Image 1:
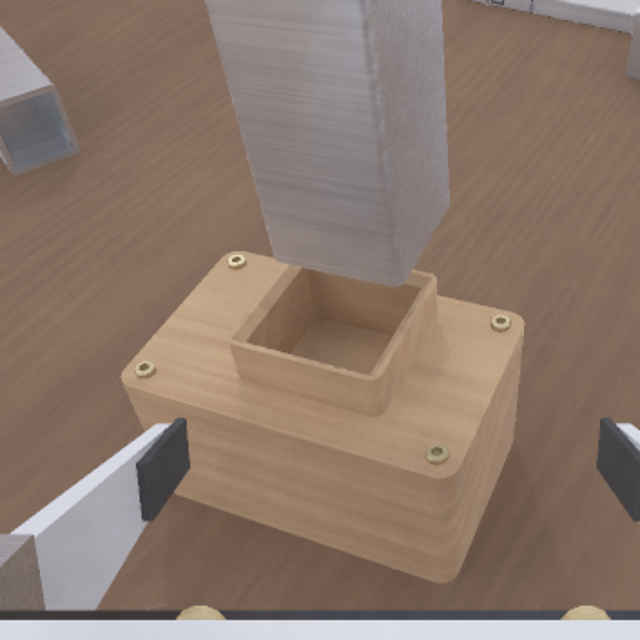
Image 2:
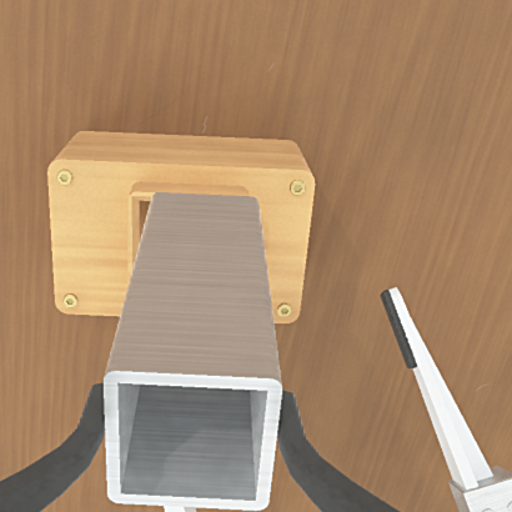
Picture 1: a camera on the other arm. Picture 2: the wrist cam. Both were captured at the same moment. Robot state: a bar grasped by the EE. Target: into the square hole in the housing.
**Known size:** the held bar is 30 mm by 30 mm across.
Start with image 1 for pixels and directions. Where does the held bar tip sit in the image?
(363, 229)
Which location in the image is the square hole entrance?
(334, 307)
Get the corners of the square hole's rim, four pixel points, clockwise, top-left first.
(305, 255), (422, 281), (368, 368), (243, 335)
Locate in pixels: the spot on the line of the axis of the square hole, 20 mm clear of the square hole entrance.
(324, 234)
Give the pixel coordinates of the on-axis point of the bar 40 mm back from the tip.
(336, 46)
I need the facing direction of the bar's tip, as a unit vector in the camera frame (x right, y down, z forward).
[0.09, 0.60, 0.79]
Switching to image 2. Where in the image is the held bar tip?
(203, 244)
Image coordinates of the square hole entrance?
(187, 252)
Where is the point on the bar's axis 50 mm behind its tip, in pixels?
(197, 334)
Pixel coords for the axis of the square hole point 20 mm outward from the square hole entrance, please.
(185, 277)
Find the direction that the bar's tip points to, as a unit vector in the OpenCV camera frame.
[0.03, -0.50, 0.87]
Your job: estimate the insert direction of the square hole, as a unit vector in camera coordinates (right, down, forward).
[0.02, -0.45, 0.89]
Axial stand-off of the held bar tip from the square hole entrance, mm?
16.3 mm
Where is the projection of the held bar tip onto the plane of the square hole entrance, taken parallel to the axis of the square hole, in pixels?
(203, 225)
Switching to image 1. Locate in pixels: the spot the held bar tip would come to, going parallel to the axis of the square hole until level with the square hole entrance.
(369, 288)
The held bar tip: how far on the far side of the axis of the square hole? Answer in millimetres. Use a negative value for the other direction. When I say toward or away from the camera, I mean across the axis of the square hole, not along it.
+5.4
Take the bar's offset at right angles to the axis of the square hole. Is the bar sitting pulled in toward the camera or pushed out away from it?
Pushed out away from the camera, 5.4 mm.
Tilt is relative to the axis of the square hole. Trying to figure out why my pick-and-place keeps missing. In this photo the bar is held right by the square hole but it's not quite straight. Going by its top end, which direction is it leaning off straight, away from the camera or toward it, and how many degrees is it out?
Toward the camera, 3°
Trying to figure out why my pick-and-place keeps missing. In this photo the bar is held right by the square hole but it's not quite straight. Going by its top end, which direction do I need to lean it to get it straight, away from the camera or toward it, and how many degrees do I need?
Away from the camera, 3°
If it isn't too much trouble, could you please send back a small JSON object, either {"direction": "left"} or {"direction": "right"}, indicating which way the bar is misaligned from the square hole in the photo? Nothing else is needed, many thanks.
{"direction": "right"}
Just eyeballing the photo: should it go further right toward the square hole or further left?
It should go further left.
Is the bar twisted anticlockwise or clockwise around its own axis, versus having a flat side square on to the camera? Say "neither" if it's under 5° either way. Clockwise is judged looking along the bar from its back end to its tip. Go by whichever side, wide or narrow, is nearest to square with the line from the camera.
clockwise
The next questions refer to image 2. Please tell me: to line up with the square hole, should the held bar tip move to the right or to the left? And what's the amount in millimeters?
left, 4.6 mm
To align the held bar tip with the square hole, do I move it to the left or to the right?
left
